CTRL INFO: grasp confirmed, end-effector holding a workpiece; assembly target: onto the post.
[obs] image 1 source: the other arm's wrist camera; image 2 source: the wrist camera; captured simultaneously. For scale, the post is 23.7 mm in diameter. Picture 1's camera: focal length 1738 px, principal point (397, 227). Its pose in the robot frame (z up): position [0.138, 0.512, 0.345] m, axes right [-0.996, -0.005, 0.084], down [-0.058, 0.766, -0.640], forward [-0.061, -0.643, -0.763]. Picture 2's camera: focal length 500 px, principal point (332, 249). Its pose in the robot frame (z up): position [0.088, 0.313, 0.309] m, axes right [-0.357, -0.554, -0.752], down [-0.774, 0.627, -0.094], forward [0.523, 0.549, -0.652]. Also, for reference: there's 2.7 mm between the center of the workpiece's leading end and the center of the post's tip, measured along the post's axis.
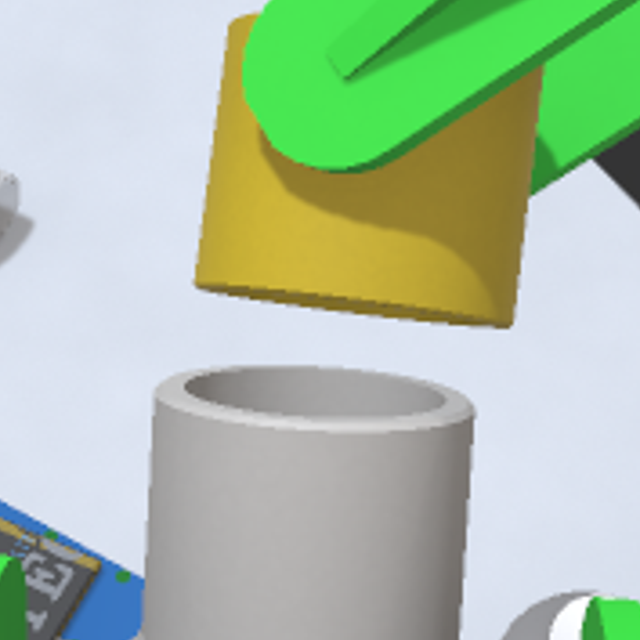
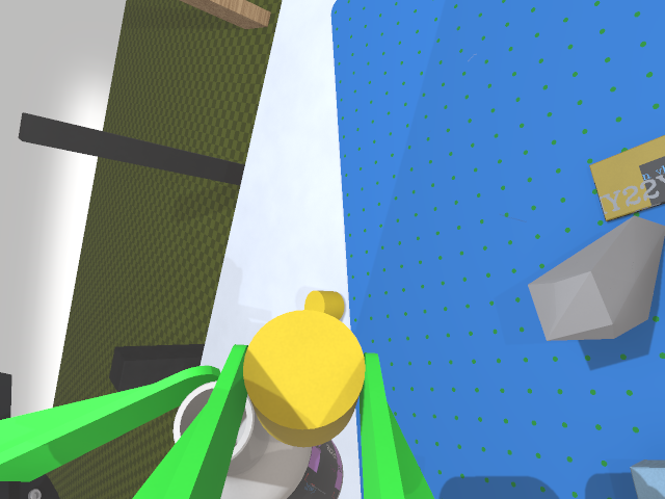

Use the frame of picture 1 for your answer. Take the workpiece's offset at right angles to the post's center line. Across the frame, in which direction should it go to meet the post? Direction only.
left
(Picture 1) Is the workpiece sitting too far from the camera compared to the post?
Yes
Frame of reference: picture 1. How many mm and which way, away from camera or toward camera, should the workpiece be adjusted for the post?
27.3 mm toward the camera.
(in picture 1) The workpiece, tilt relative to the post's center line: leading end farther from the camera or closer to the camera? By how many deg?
10 degrees closer
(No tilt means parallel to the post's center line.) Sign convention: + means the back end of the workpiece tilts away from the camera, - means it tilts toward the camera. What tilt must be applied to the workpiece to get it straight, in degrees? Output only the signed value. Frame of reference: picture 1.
-10
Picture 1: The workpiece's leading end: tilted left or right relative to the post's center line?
left
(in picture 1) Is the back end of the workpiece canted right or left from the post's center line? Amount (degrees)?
4 degrees right
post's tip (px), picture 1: (315, 391)
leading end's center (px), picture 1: (353, 308)
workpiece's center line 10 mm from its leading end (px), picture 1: (367, 197)
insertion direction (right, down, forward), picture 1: [-0.06, 0.99, 0.08]
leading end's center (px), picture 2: (305, 392)
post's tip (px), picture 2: (213, 422)
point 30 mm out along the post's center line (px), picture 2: (168, 393)
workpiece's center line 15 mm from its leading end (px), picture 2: (304, 376)
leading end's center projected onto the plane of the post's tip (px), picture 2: (306, 394)
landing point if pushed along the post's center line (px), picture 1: (351, 338)
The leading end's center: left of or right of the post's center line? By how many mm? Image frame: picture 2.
26.6 mm right
